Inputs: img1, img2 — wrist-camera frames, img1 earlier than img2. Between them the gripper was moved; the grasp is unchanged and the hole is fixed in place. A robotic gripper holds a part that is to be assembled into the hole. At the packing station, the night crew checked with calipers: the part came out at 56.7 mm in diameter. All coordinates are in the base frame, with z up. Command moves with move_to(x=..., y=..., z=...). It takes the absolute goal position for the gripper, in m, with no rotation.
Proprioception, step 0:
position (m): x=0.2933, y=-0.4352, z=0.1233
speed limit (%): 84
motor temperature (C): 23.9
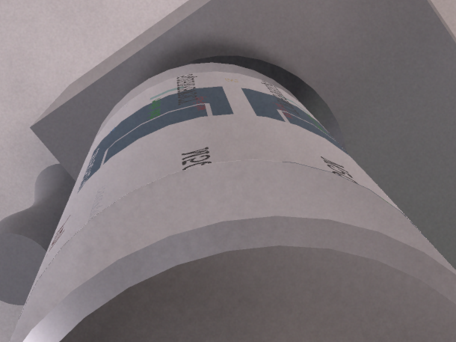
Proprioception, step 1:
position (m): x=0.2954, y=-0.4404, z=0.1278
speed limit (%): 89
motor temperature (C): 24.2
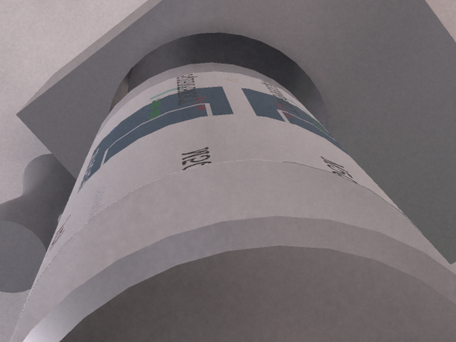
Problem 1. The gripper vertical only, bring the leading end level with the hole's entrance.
move_to(x=0.2954, y=-0.4404, z=0.1115)
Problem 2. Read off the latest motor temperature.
24.2 C
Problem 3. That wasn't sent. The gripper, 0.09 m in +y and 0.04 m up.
move_to(x=0.2954, y=-0.3504, z=0.1678)
